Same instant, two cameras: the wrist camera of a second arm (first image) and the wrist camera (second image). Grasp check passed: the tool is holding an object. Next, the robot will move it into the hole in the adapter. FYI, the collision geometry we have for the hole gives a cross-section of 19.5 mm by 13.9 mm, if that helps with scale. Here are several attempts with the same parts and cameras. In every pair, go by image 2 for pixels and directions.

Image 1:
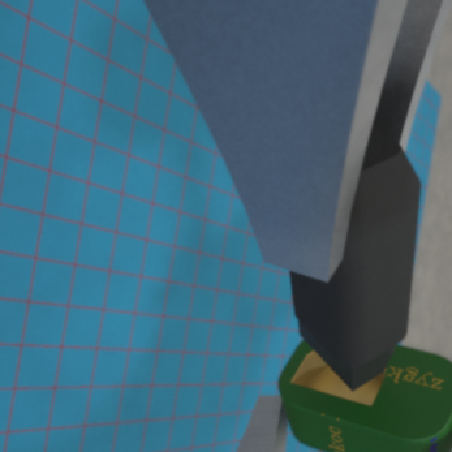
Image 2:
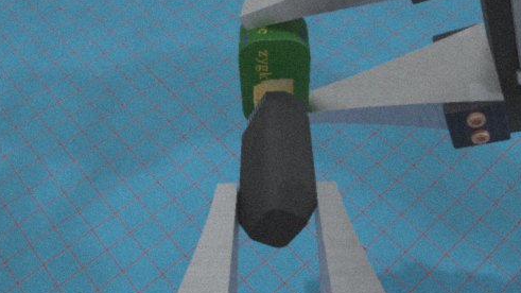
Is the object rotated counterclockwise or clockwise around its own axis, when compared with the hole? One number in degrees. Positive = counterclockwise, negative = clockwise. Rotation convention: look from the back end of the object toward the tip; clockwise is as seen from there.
-30
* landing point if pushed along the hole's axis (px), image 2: (273, 94)

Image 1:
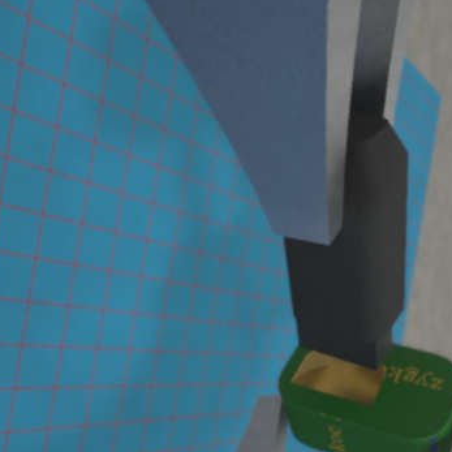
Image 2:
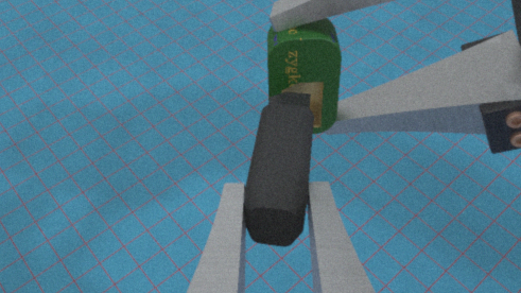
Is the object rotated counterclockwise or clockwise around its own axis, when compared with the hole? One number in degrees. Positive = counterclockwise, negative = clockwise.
-3
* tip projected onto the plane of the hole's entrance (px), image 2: (288, 105)
